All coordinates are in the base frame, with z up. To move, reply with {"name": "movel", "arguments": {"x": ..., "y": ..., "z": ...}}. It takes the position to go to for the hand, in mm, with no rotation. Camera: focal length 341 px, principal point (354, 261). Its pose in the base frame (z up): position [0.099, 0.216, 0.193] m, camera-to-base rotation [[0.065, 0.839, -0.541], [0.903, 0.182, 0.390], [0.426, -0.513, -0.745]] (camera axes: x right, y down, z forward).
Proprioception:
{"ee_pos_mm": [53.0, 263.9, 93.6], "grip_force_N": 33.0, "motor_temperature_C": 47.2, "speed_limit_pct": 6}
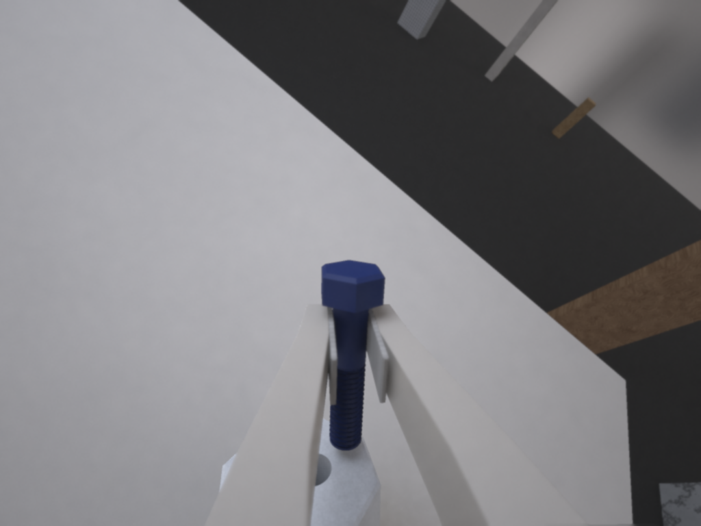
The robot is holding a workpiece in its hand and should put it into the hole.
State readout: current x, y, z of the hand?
[53.0, 263.9, 93.6]
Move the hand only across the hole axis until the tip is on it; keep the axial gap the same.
{"name": "movel", "arguments": {"x": 58.1, "y": 251.2, "z": 93.0}}
